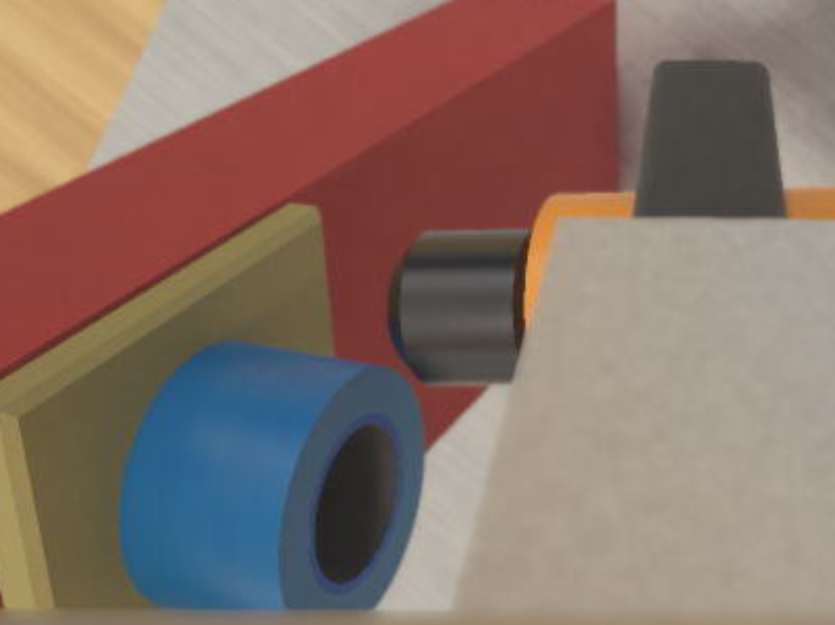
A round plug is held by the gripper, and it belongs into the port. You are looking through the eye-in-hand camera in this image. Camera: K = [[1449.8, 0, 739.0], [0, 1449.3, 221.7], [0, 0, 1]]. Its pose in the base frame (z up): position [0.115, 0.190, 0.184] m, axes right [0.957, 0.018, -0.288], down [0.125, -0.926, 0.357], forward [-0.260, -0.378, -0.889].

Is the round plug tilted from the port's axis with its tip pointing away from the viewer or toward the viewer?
toward

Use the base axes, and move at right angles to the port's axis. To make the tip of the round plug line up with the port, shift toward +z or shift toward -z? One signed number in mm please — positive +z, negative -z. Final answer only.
9.3

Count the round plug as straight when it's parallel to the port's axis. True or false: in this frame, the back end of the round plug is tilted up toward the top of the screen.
True

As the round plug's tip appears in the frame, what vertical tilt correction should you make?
Tip tilted up

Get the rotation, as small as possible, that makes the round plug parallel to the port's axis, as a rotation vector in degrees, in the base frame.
[0, -8, -6]

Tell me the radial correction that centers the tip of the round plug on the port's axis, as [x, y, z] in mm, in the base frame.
[0.0, -14.8, 9.3]
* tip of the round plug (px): [409, 308]
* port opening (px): [358, 503]
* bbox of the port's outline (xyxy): [313, 423, 398, 584]
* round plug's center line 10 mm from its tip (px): [516, 307]
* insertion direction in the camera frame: [-0.96, -0.12, 0.26]
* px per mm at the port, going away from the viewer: 5.5
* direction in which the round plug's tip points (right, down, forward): [-0.98, 0.02, 0.17]
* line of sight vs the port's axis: 62°
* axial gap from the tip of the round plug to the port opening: 1.0 mm
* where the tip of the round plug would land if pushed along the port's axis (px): [399, 306]
